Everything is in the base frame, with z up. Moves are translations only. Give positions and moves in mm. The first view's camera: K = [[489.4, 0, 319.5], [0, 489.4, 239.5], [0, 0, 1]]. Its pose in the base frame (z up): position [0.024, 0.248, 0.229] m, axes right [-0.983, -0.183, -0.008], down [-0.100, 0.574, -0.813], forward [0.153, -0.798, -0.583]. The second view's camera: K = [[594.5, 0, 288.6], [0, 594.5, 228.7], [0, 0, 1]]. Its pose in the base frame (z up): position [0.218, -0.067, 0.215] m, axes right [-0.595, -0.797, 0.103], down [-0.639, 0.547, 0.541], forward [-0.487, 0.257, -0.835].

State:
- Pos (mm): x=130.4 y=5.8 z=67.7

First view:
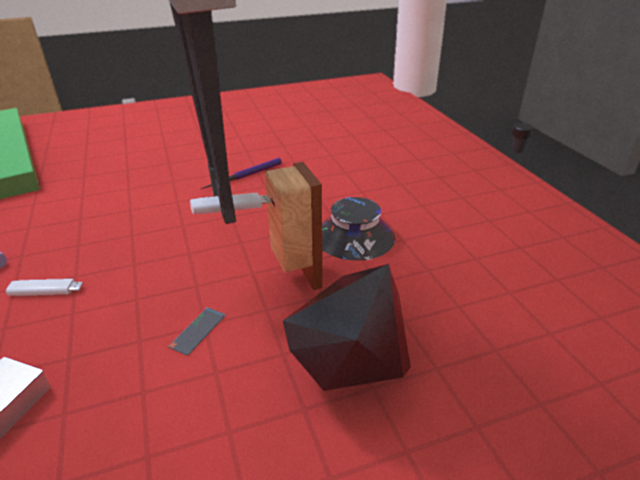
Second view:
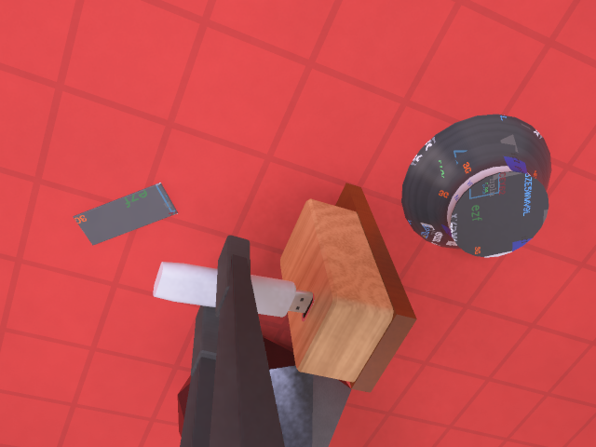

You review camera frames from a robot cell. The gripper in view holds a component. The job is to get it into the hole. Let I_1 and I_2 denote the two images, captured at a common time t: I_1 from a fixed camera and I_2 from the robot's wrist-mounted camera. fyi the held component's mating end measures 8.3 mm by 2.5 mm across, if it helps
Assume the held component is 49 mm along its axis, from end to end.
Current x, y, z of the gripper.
x=130.4 y=5.8 z=67.7
